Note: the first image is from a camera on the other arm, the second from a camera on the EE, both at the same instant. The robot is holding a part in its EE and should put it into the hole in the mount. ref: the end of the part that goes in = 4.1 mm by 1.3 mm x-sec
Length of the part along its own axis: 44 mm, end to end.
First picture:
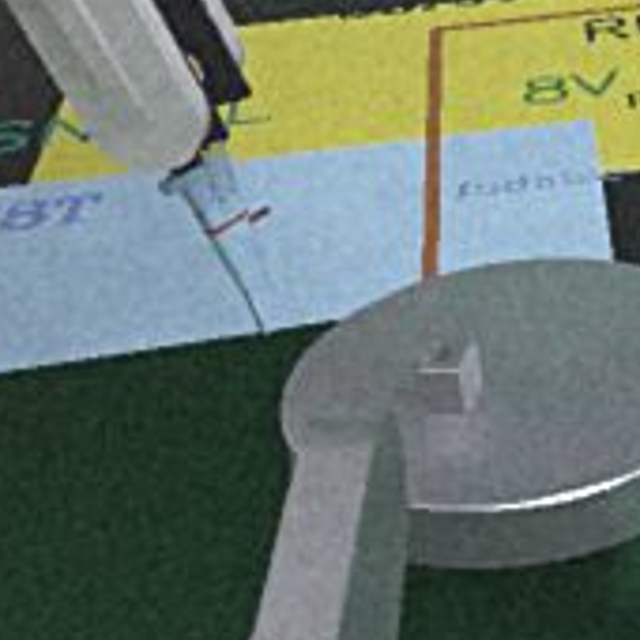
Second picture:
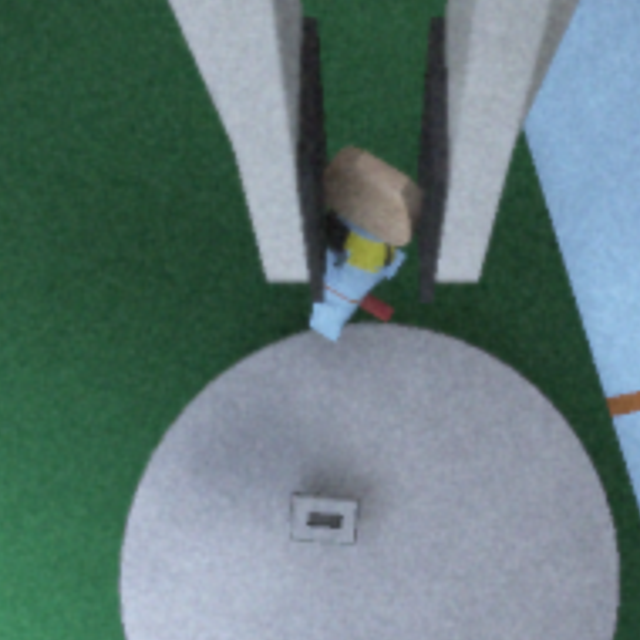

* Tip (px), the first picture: (274, 326)
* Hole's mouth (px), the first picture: (447, 353)
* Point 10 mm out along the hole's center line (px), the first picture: (437, 294)
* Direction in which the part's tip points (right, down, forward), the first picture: [0.30, 0.87, 0.40]
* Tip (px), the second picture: (324, 330)
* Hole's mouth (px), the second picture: (325, 520)
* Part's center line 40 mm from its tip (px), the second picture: (375, 191)
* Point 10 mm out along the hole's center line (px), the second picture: (330, 525)
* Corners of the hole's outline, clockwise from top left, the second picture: (308, 511), (343, 514), (341, 529), (307, 526)
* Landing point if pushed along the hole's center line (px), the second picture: (321, 334)
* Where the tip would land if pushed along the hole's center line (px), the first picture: (281, 358)
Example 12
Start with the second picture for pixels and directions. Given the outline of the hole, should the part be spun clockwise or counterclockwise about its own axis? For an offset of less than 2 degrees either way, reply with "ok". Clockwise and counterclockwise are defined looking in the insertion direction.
Counterclockwise
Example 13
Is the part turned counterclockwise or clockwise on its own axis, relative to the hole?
Clockwise
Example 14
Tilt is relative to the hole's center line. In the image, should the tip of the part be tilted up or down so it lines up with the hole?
up
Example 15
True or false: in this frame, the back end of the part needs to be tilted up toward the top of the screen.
False
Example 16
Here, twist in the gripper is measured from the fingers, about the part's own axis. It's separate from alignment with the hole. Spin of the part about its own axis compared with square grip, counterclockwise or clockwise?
Clockwise
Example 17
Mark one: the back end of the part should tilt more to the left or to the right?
left
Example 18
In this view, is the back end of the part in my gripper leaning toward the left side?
No
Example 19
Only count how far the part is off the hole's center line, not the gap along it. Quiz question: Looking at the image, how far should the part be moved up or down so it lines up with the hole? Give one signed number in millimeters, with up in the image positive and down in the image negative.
-24.7 mm
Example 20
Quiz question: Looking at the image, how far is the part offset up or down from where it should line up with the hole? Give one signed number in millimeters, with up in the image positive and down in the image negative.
+24.7 mm
